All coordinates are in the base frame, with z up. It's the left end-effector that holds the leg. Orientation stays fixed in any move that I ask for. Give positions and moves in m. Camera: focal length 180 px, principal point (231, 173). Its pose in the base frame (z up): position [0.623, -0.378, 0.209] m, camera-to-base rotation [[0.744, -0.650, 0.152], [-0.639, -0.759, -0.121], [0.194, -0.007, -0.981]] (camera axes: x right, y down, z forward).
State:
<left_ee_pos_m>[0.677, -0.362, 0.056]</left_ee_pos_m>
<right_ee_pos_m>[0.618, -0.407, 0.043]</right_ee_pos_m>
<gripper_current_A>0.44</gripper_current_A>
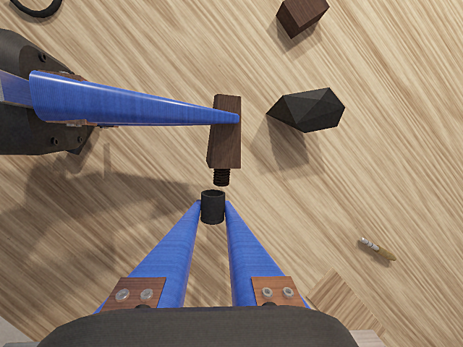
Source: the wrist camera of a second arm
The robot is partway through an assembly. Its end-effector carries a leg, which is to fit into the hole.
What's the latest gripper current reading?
0.44 A
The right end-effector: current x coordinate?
0.618
